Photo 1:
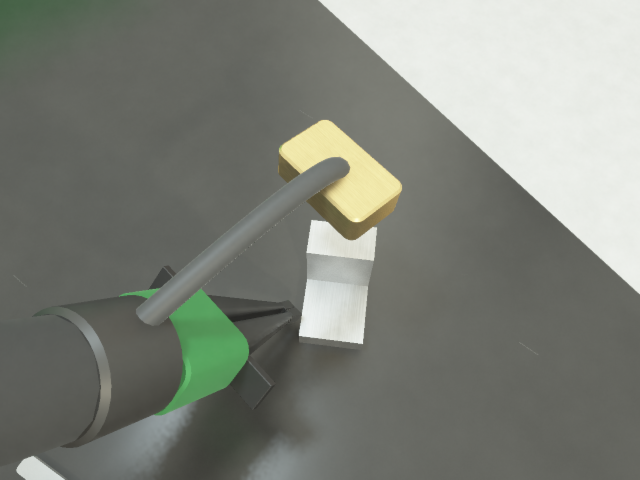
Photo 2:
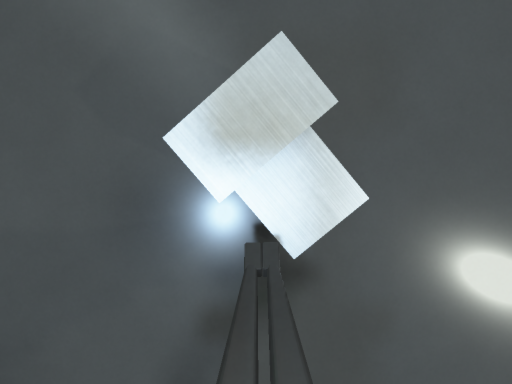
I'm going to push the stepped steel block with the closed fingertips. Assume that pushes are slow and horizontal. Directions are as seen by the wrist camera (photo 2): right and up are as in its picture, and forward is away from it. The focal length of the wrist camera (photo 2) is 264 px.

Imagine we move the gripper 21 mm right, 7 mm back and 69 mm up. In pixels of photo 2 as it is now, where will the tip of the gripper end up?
(305, 110)

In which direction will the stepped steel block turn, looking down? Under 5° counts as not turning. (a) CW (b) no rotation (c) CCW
c

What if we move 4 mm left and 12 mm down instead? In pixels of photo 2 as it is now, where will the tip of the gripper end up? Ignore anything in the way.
(253, 268)

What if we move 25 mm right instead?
(309, 246)
